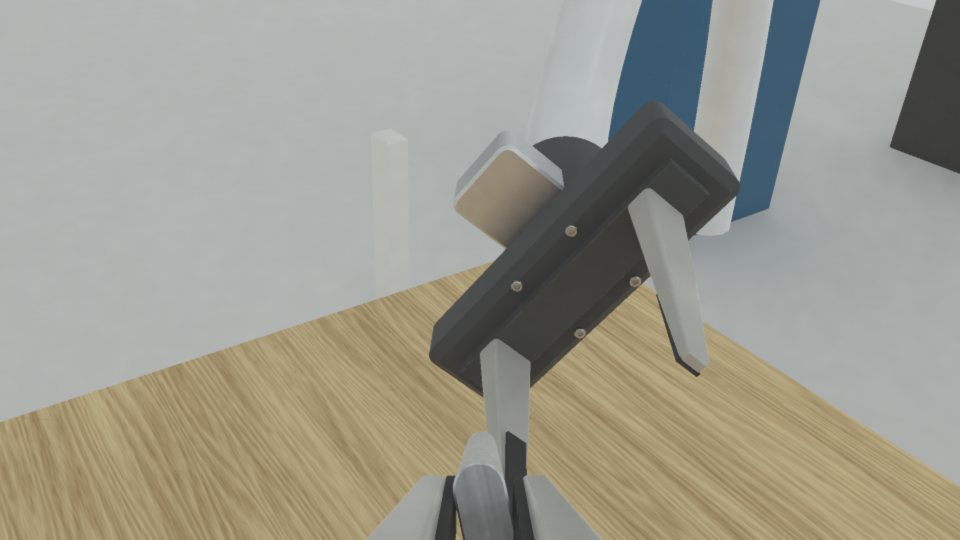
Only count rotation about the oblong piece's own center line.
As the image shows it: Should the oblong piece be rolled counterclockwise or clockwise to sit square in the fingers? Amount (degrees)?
13 degrees clockwise
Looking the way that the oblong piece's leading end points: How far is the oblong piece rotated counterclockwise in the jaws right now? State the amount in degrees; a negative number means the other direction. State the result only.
13
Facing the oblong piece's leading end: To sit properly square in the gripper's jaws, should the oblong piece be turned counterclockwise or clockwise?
Counterclockwise
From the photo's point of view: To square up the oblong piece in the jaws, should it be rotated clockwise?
Yes
